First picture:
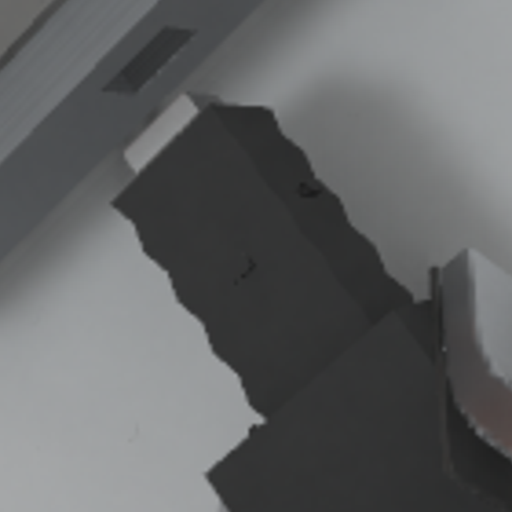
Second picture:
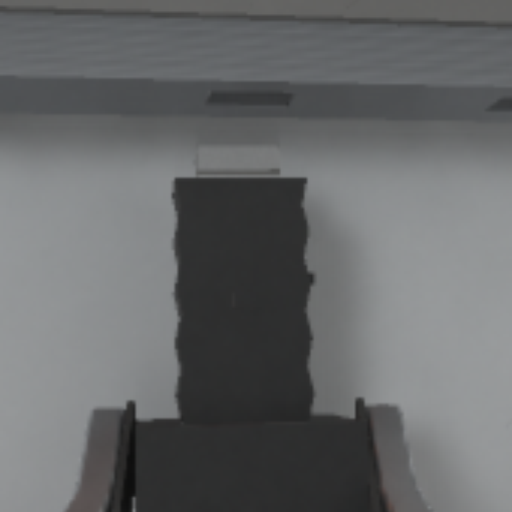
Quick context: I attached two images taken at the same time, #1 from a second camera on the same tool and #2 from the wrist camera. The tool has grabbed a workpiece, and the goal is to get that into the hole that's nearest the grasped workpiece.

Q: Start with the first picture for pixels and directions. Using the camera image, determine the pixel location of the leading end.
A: (169, 122)
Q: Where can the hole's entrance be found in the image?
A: (150, 62)
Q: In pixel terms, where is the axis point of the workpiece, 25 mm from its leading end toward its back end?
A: (277, 271)
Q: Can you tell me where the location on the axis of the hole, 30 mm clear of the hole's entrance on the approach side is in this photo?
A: (276, 238)
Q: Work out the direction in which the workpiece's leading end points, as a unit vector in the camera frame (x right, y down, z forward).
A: [-0.60, -0.76, 0.26]
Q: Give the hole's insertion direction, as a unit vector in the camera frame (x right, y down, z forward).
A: [-0.59, -0.77, 0.24]
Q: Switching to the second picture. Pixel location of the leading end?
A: (236, 151)
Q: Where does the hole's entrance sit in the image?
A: (250, 99)
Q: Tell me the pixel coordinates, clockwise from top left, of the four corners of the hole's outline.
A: (211, 91), (294, 93), (286, 107), (207, 105)
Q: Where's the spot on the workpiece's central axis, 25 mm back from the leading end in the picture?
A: (240, 313)
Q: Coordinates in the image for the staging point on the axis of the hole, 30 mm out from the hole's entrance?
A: (253, 290)
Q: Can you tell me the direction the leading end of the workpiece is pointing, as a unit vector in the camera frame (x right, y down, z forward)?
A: [-0.03, -0.99, 0.13]
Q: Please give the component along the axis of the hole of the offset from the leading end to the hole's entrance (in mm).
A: 8.6
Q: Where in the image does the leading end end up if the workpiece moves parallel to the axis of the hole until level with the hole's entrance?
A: (235, 98)
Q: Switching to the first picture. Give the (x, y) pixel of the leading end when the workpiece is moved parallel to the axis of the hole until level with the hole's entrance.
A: (135, 74)
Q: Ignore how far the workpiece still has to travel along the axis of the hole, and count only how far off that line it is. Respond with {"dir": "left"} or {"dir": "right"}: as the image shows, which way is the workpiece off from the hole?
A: {"dir": "left"}
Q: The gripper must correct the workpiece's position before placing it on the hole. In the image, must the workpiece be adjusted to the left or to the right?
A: To the right
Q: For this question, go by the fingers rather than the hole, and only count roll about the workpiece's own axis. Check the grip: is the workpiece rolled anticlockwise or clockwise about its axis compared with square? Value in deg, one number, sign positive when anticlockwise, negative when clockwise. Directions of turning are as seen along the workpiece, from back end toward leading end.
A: -5
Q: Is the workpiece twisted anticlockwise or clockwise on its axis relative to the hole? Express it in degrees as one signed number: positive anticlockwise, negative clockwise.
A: 1
